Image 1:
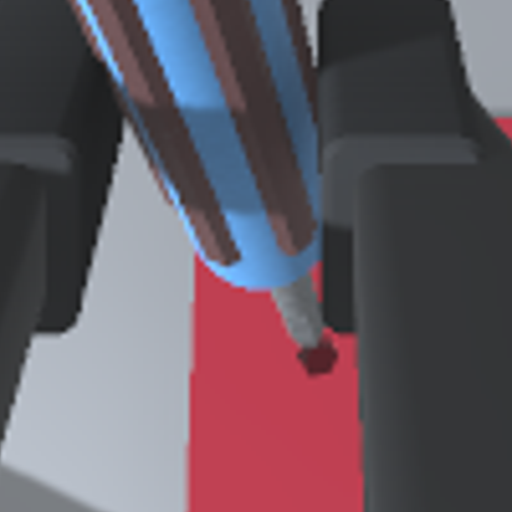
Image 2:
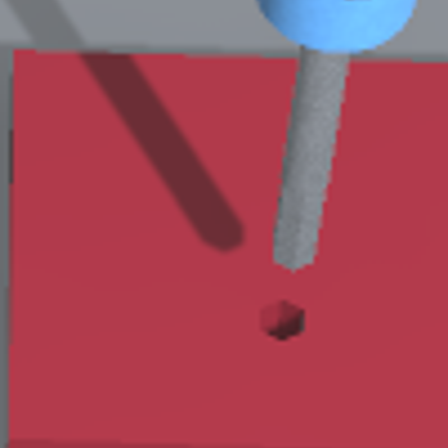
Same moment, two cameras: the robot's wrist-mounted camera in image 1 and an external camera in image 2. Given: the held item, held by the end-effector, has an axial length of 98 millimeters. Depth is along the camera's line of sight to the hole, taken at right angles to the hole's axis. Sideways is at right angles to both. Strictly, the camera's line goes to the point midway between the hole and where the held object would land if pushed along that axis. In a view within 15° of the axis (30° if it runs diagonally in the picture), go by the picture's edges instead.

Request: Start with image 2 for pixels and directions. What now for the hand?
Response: It's lined up and straight, so guide it straight in.
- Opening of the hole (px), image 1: x=318, y=354
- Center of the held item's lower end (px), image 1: x=306, y=326
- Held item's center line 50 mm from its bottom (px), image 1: x=235, y=128
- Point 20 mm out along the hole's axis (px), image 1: x=295, y=291
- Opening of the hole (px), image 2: x=282, y=320
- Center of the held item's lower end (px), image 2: x=292, y=253
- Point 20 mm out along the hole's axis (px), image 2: x=304, y=169
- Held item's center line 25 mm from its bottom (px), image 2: x=324, y=55
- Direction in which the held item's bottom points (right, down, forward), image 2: [0.00, 0.52, 0.85]
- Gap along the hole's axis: 9 mm
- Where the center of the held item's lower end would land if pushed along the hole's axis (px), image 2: x=282, y=321
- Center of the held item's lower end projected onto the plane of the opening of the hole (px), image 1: x=316, y=354
